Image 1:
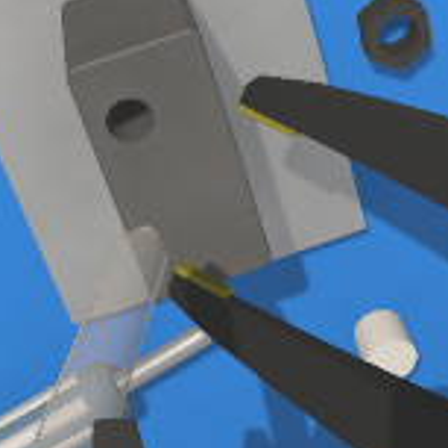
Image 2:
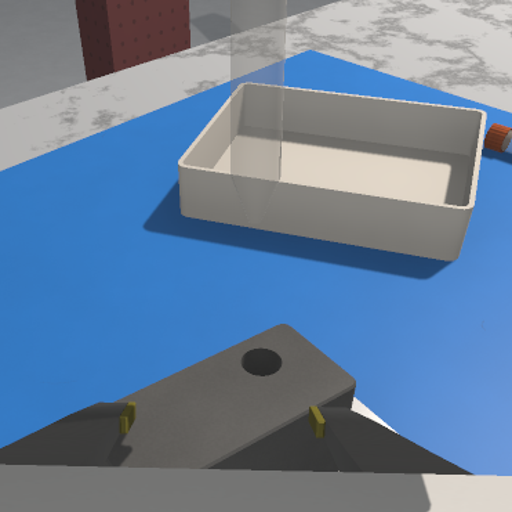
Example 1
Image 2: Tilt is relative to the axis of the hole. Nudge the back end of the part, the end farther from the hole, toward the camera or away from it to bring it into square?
Toward the camera
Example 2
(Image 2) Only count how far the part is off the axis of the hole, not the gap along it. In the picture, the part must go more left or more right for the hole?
More right
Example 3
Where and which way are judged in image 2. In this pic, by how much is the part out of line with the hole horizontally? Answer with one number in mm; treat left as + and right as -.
+3 mm
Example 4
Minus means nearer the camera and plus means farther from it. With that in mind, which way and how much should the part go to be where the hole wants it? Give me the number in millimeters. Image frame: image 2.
+1 mm
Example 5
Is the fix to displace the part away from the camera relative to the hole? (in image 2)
Yes
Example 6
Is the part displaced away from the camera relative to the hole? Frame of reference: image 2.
No
